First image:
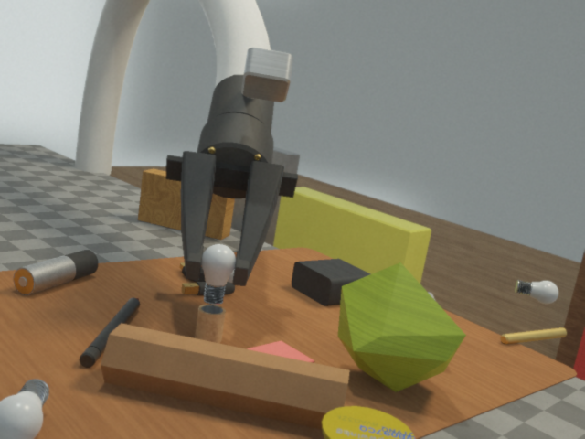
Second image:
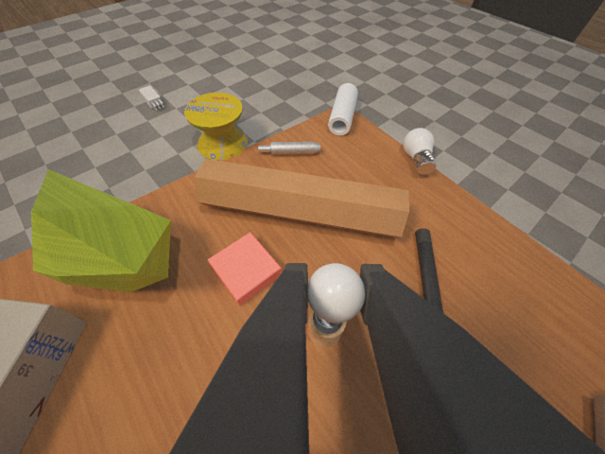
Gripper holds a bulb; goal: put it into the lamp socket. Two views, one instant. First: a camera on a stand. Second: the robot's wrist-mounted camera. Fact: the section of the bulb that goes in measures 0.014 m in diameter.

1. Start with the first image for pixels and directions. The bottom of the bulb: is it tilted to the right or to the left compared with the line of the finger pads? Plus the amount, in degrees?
0 degrees
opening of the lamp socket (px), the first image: (212, 309)
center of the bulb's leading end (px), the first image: (213, 301)
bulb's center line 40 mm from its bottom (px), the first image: (220, 246)
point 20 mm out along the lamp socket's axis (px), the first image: (215, 282)
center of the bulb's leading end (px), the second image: (328, 314)
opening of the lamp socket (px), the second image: (327, 318)
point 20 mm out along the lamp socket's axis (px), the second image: (331, 305)
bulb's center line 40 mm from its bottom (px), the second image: (338, 281)
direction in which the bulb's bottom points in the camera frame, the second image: [-0.02, 0.57, 0.82]
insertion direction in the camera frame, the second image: [-0.01, 0.57, 0.82]
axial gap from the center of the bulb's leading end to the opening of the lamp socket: 5.9 mm
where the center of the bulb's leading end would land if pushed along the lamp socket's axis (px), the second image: (327, 318)
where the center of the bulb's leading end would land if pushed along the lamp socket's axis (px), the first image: (212, 309)
